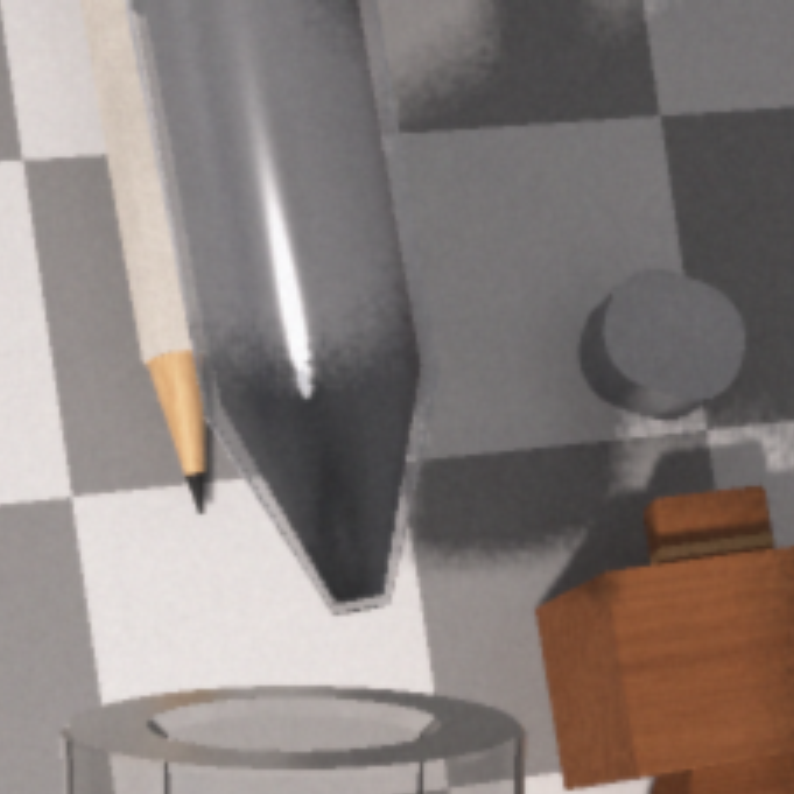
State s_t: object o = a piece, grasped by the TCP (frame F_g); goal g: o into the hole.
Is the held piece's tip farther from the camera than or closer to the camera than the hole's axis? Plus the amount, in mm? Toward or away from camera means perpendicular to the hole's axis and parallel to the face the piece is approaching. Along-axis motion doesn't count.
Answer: 1.6 mm farther

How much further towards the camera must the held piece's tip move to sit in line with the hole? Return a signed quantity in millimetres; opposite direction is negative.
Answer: 1.6

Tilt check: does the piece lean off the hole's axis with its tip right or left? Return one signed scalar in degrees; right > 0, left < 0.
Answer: 11

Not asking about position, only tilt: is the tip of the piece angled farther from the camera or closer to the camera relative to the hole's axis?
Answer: Closer

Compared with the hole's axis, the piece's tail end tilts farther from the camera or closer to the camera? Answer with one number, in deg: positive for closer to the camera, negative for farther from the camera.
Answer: -4

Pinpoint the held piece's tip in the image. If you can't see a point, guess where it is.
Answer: [361, 609]

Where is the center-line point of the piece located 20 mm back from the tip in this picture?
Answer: [311, 334]

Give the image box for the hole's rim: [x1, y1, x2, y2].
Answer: [163, 700, 424, 747]

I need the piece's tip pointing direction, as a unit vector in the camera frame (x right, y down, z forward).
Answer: [0.19, 0.97, 0.17]

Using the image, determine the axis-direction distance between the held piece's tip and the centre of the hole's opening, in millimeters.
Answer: 8.2

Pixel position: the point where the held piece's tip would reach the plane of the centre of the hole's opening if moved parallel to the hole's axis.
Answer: [360, 718]

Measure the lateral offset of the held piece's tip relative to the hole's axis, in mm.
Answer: 5.2
